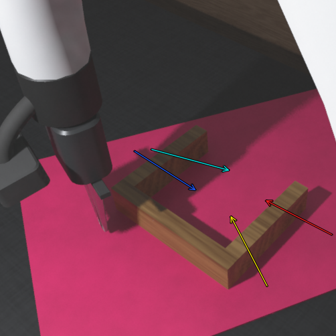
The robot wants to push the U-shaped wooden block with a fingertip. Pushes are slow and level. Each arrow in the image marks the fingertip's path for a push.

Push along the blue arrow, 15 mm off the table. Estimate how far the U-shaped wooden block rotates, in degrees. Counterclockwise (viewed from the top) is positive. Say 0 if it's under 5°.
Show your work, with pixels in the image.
The push goes from (134, 151) to (195, 189).
In the image, it goes mostly right.
The center of mass is at (198, 208).
The push's line passes above the center of mass.
Pushing right, above the center of mass, turns it clockwise.
Answer: -8
